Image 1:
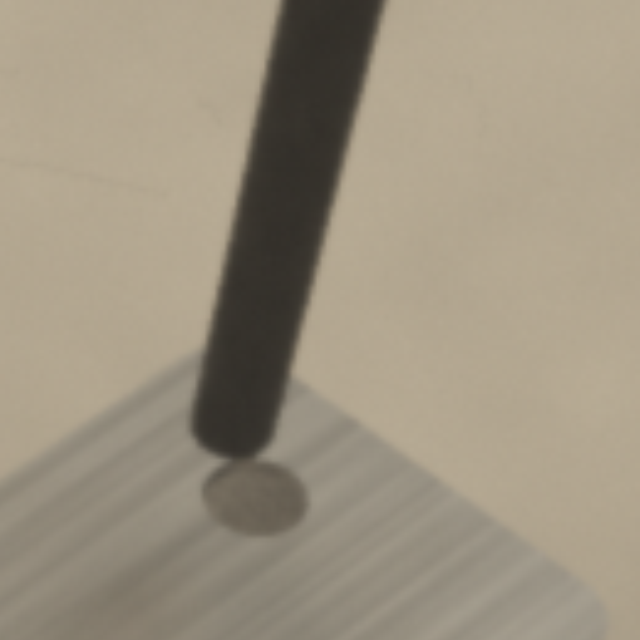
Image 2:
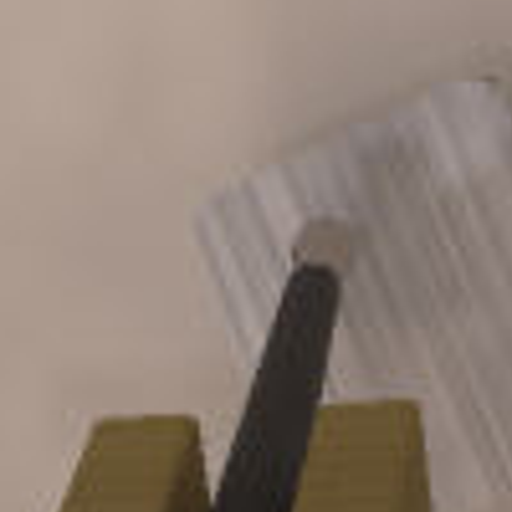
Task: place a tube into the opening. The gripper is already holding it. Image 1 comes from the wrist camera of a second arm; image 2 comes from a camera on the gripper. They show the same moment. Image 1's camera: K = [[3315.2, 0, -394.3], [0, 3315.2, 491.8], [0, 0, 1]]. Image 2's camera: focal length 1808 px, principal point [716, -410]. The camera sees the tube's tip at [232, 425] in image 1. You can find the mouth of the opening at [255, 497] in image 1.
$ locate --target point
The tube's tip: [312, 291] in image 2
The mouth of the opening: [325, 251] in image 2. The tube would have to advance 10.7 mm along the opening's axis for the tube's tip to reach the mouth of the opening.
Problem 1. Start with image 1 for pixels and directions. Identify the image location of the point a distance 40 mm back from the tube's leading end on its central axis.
[305, 117]
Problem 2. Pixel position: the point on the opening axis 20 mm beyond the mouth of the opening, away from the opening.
[282, 335]
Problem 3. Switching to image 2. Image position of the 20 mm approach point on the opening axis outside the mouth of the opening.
[295, 274]
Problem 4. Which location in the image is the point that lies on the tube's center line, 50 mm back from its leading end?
[288, 384]
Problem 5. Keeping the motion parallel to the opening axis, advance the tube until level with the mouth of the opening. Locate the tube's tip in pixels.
[327, 278]
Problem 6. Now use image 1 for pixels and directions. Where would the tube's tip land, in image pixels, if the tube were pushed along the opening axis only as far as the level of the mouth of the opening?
[219, 509]
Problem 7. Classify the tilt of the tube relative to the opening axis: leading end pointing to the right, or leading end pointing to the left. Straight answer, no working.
left
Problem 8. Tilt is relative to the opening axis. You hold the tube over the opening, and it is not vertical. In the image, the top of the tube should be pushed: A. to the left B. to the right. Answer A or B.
A
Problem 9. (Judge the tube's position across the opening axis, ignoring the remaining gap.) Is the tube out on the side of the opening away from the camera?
No
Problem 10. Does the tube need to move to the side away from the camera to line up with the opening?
Yes
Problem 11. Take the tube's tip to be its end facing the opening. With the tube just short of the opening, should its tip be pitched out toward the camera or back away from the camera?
Out toward the camera
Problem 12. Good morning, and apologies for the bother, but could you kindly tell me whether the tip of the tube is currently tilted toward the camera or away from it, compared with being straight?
Away
